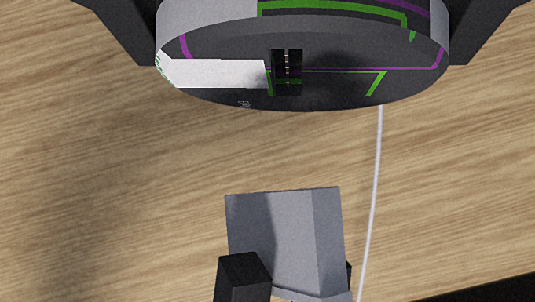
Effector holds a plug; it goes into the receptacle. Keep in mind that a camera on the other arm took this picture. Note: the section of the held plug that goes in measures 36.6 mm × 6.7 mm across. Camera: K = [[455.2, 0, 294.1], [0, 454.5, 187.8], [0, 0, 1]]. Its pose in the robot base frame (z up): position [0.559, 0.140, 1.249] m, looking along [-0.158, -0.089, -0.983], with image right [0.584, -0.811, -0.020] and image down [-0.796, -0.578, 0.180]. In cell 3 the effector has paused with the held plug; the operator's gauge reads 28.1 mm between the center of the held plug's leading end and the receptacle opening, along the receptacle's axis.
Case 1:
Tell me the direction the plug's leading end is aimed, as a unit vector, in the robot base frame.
[0.74, 0.64, -0.18]
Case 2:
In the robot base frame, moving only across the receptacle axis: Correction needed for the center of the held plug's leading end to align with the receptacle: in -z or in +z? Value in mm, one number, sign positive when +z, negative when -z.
-9
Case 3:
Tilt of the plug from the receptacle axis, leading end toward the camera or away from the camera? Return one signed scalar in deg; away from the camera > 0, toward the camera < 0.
-3
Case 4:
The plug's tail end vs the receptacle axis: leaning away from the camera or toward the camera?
away
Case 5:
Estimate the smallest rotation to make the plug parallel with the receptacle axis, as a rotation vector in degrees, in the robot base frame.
[-3, 2, -5]
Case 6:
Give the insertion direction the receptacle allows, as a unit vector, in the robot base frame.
[0.79, 0.57, -0.23]
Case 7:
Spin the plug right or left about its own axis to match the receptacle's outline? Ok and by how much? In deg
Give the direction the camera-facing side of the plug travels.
left, 34 degrees
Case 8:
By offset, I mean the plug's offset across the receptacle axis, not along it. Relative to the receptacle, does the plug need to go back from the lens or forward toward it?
Back from the lens, 9 mm.
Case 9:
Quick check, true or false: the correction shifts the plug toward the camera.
False
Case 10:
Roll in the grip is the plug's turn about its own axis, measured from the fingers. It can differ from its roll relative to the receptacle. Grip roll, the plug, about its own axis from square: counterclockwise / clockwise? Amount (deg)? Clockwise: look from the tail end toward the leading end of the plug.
clockwise, 11 degrees
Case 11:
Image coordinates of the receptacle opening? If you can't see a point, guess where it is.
[287, 76]
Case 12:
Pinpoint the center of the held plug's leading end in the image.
[273, 190]
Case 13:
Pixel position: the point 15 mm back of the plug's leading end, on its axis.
[279, 259]
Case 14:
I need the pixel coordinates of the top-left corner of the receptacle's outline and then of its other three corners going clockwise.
[267, 48], [304, 49], [301, 96], [275, 95]
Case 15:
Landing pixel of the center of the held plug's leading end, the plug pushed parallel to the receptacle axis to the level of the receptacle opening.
[274, 63]
